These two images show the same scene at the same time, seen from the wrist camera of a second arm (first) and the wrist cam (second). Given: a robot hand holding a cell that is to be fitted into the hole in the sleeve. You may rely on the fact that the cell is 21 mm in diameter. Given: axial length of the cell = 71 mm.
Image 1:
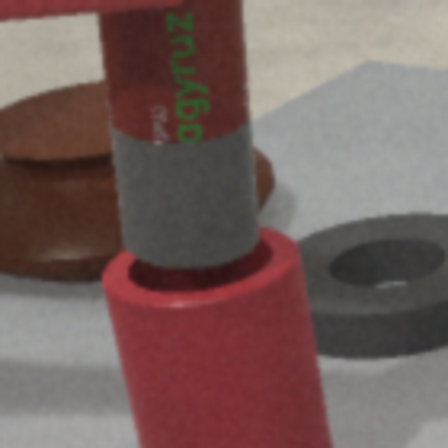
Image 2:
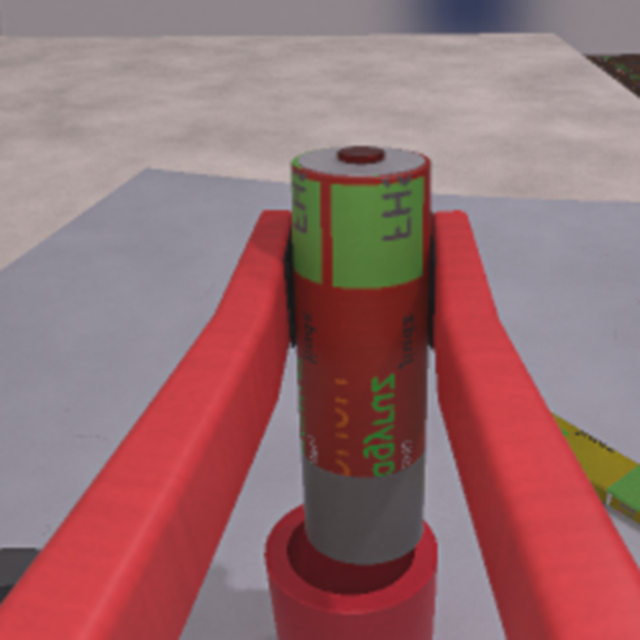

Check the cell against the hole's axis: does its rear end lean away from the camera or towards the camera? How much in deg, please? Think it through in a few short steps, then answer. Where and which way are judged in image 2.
If it were straight, the cell would be seen about 43° from end-on
It's seen about 49° from end-on
Its rear end leans 49 - 43 = 6° away from the camera, so its tip points towards the camera
Final answer: 6° away
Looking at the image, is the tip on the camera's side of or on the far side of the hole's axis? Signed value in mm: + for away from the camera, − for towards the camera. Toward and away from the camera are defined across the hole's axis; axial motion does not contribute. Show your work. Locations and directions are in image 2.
Image 2: tip at (364, 528), hole at (351, 548)
Image 1: tip at (191, 240), hole at (200, 262)
Let g be the gap along the axis, d the offset away from image 2's camera, and s the offset to the right in image 2
s ≈ 2.5 mm
In image 2 it looks 3.7 mm out along the axis: 0.66 g + 0.75 d - 0.01 s = 3.7
In image 1 it looks 3.5 mm out along the axis: 0.93 g - 0.19 d - 0.31 s = 3.5
Solving: g = 4.8 mm, d = 0.8 mm
Final answer: +0.8
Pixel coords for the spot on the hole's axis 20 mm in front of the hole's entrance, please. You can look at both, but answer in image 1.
(176, 138)
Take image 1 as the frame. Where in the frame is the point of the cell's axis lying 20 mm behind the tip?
(180, 115)
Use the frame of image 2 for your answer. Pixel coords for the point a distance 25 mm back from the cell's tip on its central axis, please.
(363, 418)
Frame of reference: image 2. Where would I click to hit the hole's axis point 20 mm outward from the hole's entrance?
(347, 474)
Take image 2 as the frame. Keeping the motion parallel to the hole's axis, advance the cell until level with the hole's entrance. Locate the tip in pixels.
(364, 545)
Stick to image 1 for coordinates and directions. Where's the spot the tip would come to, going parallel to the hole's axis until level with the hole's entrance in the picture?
(197, 269)
